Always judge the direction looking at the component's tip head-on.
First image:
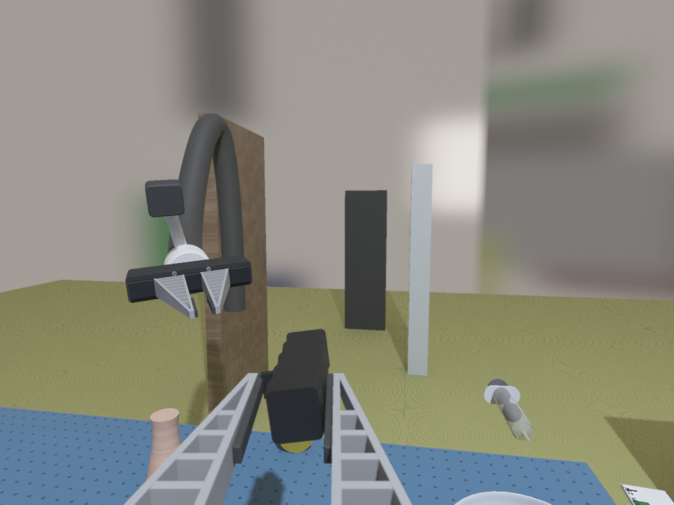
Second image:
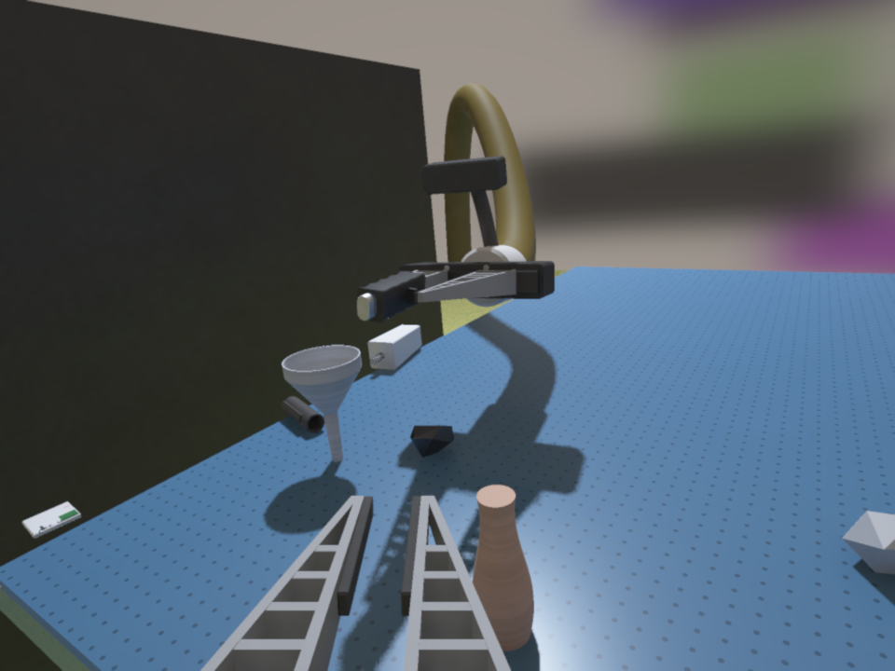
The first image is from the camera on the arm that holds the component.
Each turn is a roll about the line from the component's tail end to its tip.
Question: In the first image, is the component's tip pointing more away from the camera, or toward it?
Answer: away

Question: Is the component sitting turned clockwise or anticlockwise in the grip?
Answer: clockwise

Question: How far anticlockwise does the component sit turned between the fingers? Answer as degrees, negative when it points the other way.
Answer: -7
